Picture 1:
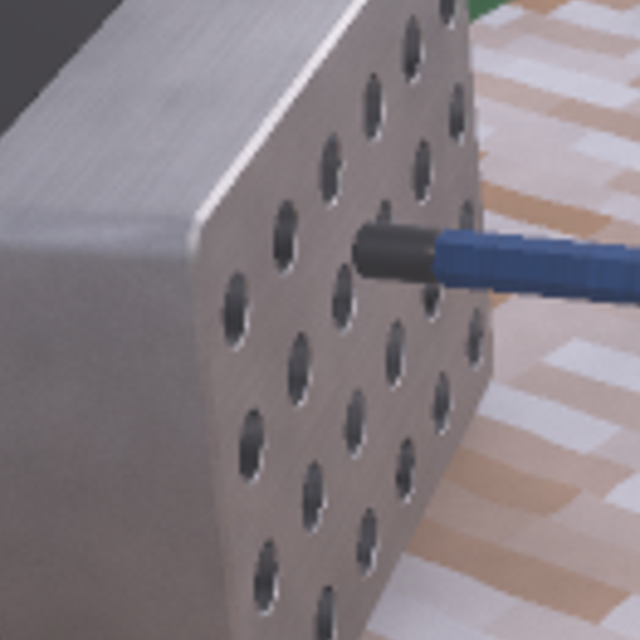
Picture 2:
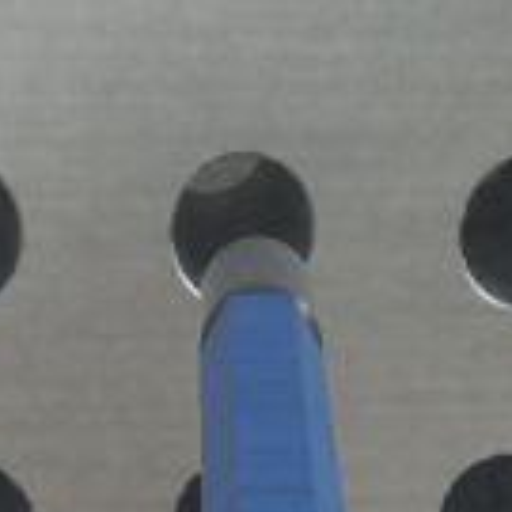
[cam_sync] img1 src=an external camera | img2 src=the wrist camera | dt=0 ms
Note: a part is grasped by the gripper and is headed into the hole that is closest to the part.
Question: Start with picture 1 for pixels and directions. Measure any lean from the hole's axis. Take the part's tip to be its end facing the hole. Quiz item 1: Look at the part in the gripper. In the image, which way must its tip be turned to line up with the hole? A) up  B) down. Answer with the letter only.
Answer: B

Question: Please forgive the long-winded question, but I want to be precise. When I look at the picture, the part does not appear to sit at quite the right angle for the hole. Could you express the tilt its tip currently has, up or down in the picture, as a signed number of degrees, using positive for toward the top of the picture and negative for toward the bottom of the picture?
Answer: +2°

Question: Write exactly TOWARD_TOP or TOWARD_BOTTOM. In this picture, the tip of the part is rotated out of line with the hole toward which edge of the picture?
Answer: TOWARD_TOP

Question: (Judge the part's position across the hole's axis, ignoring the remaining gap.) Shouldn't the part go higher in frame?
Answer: Yes

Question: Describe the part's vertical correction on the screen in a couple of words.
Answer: Move it up

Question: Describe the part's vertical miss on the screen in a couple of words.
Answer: Too far down

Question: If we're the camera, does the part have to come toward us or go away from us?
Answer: toward us

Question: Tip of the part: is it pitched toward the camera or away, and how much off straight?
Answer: Away, 4°

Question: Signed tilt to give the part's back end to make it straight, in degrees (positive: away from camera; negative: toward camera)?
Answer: +4°
